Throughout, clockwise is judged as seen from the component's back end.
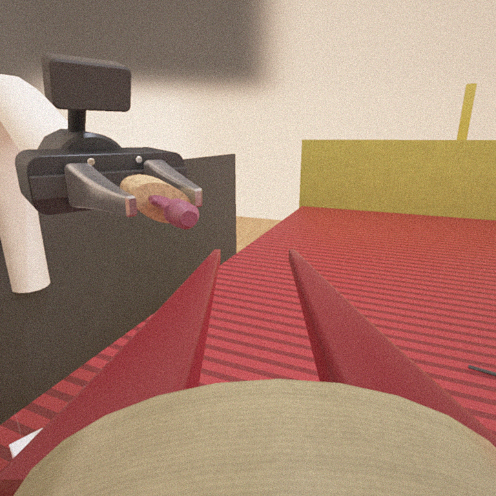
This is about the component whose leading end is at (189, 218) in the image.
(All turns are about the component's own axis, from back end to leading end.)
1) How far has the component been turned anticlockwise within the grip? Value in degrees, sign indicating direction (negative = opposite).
+26
